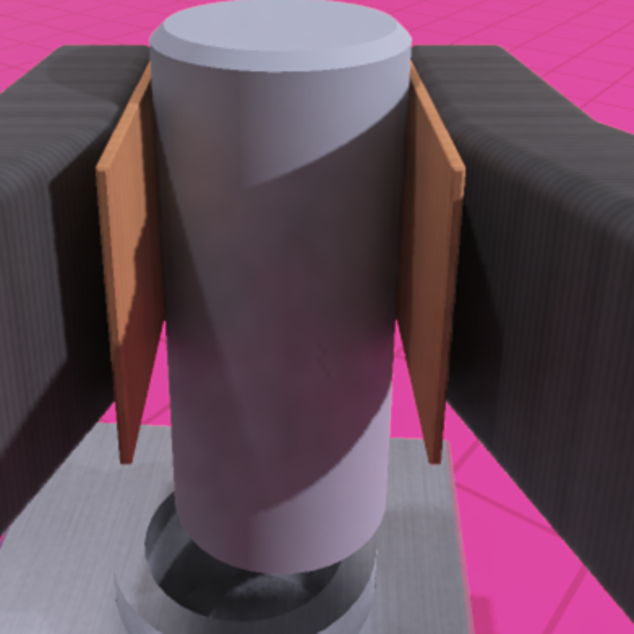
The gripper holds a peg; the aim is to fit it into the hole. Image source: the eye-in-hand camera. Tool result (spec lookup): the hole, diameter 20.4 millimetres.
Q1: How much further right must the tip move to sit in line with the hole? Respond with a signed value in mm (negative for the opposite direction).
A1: -3.6
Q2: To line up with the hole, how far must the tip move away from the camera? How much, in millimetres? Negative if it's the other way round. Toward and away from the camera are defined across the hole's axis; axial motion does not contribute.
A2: 2.7
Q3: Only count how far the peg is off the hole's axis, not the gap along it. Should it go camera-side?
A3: No.
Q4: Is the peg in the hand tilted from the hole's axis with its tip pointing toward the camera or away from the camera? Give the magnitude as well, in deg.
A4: toward, 2 degrees
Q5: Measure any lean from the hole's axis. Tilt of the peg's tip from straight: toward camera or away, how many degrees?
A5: Toward, 2°
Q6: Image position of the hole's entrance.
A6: [245, 535]
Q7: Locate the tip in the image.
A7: [280, 499]
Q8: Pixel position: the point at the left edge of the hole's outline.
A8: [145, 538]
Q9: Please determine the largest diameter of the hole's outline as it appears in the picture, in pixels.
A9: 200 px
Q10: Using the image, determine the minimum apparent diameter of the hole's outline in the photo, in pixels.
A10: 155 px
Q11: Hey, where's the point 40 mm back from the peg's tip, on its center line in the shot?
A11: [280, 105]
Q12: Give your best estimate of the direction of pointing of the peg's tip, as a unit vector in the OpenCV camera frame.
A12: [0.00, 0.93, 0.37]
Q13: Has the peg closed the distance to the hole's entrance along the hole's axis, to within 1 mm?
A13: no
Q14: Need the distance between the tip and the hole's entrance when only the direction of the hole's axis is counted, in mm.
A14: 7.2 mm
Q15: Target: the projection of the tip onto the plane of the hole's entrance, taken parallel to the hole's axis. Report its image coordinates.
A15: [280, 555]
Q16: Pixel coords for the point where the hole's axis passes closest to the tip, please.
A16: [243, 481]
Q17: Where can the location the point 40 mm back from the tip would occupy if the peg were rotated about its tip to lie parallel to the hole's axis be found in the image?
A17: [277, 109]
